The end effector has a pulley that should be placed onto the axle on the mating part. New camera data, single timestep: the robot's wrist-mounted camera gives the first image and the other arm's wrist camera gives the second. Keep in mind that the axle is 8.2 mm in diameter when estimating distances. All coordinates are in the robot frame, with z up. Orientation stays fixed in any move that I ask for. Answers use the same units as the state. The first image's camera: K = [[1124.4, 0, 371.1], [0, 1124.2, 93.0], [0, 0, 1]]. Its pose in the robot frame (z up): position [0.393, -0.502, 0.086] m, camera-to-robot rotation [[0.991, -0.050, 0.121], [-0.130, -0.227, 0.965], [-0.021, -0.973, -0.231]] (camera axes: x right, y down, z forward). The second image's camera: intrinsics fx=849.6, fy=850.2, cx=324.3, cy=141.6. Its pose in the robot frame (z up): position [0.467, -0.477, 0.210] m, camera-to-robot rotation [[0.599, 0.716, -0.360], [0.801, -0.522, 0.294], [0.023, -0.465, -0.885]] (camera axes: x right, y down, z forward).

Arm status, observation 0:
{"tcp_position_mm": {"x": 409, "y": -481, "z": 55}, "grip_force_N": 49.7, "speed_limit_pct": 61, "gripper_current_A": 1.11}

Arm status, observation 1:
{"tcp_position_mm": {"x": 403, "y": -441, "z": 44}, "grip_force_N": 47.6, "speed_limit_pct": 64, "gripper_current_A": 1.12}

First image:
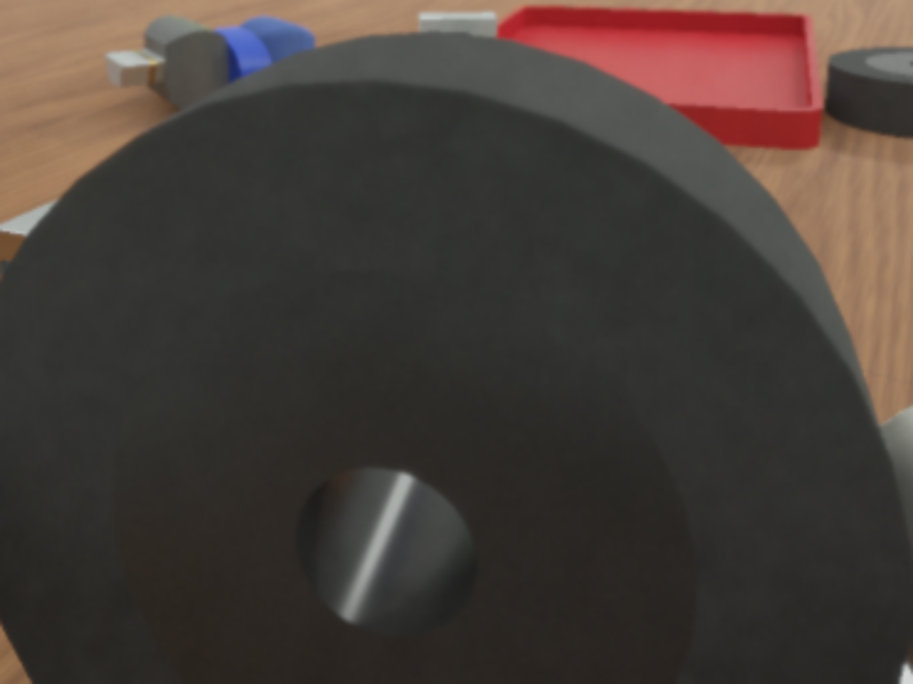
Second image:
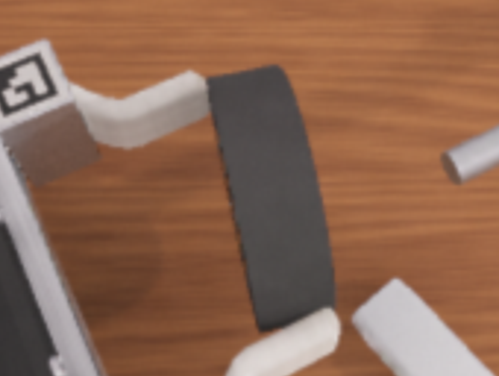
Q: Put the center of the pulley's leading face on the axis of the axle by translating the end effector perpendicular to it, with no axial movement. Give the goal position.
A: {"x": 412, "y": -442, "z": 41}

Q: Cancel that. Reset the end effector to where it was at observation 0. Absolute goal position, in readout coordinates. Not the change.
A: {"x": 409, "y": -481, "z": 55}

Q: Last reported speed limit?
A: 64%

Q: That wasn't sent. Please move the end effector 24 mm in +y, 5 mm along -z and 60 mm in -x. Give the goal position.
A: {"x": 343, "y": -417, "z": 39}
